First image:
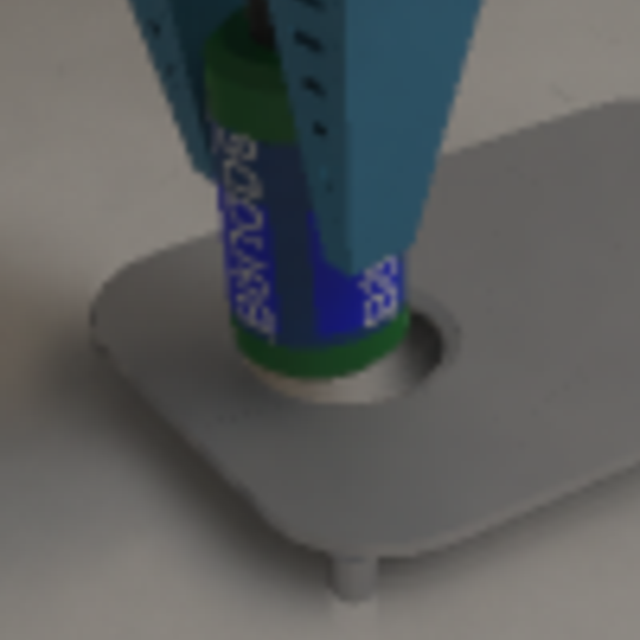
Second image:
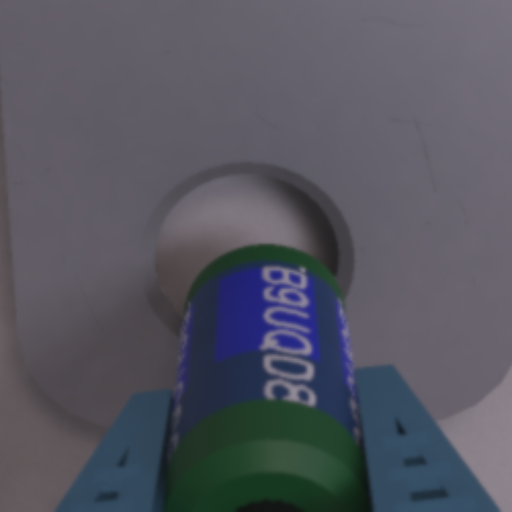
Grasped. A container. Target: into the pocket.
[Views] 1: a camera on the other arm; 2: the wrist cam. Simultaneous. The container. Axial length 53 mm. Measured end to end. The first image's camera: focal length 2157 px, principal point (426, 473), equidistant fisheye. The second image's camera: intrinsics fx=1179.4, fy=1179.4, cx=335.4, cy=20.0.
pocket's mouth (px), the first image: (344, 338)
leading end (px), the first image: (321, 336)
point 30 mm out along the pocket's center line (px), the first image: (340, 117)
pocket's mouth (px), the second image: (247, 262)
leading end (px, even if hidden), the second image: (264, 306)
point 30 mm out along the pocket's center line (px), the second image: (239, 392)
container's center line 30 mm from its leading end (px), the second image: (266, 463)
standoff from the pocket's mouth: 3.3 mm
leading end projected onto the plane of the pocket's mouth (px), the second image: (265, 294)
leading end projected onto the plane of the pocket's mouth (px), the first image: (322, 359)
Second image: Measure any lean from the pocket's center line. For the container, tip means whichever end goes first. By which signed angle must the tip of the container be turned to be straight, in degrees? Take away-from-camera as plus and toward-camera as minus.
+3°
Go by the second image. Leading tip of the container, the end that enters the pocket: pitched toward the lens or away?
Toward the lens
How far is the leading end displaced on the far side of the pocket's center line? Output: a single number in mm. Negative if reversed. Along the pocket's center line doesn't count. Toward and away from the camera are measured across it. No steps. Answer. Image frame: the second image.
4.5
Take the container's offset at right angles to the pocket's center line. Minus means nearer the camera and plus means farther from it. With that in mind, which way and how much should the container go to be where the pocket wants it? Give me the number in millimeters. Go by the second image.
-4.5 mm
